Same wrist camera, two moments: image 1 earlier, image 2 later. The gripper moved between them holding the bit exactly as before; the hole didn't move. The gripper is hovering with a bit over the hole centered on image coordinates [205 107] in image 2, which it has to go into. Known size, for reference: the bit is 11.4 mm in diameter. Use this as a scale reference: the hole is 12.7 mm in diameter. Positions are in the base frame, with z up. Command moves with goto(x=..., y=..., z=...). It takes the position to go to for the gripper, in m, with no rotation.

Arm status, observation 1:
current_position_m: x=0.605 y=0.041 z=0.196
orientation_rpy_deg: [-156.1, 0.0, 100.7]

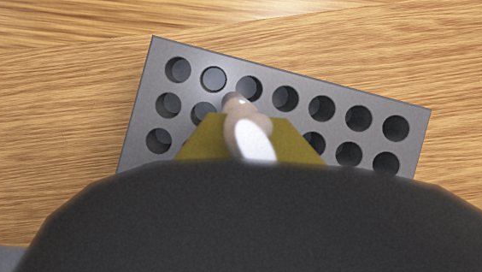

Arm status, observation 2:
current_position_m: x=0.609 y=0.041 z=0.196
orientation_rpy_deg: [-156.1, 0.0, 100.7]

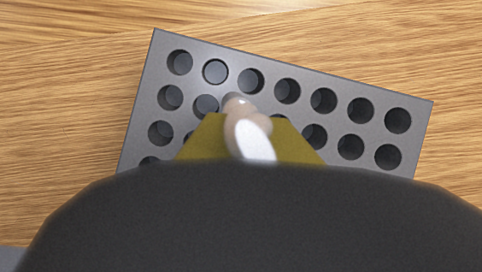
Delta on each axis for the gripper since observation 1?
x=0.004 y=0.000 z=0.000
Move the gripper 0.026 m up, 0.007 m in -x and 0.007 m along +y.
goto(x=0.602, y=0.048, z=0.222)
